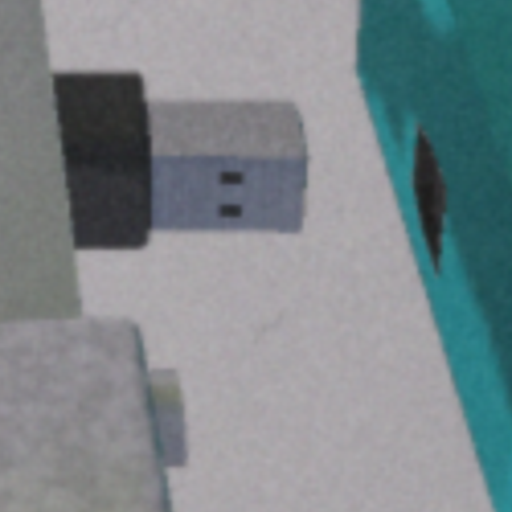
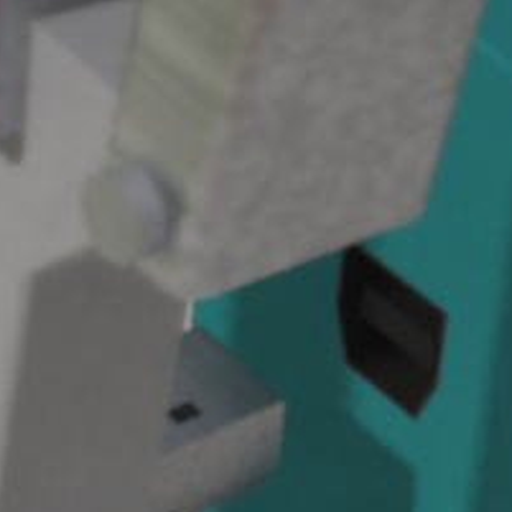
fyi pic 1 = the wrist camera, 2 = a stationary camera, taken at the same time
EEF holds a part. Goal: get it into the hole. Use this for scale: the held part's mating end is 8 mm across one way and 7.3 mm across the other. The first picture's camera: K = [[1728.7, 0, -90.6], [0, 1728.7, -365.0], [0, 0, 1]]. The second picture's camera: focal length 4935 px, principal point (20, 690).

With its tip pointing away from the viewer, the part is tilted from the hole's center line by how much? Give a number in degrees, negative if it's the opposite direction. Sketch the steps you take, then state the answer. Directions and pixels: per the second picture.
If it were straight, the part would be seen about 58° from end-on
It's seen about 61° from end-on
Its rear end leans 61 - 58 = 3° away from the viewer, so its tip points toward the viewer
=> -3
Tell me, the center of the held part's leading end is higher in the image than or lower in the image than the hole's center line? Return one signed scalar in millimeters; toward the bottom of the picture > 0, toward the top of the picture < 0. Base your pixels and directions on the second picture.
+0.8
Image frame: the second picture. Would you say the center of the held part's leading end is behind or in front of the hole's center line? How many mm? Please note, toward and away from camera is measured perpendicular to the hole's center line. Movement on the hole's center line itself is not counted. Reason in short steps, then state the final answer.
The second picture: tip at (241, 409), hole at (387, 332)
The first picture: tip at (299, 159), hole at (428, 193)
Let g be the gap along the axis, d the offset away from the second picture's camera, and s the offset downward in the second picture
s ≈ 0.8 mm
In the second picture it looks 9.4 mm out along the axis: 0.83 g + 0.56 d = 9.4
In the first picture it looks -2.9 mm across the axis (down is positive): -1.0 d + 0.01 s = -2.9
Solving: g = 9.4 mm, d = 2.9 mm
=> Behind, 2.9 mm
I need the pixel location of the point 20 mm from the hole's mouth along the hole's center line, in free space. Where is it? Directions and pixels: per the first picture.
(168, 203)
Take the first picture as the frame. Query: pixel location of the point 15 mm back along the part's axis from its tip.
(107, 159)
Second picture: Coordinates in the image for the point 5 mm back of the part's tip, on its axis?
(171, 440)
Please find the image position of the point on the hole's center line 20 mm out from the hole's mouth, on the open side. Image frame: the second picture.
(113, 447)
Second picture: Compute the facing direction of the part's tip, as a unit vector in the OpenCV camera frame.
[0.81, -0.38, 0.43]
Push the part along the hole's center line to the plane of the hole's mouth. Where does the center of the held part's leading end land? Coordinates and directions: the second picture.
(367, 355)
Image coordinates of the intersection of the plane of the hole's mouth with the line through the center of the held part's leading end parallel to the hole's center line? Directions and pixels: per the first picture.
(421, 155)
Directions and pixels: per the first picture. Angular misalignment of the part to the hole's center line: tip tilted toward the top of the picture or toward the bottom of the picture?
Down
